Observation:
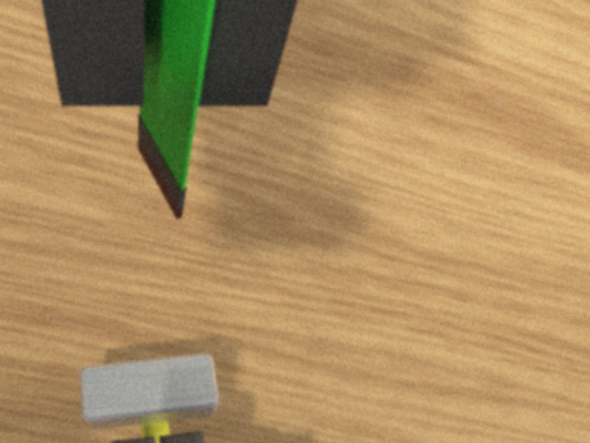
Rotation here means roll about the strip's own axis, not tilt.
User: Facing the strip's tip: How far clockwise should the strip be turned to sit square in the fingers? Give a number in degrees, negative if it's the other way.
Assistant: -26

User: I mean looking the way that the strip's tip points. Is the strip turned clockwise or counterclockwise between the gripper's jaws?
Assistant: counterclockwise
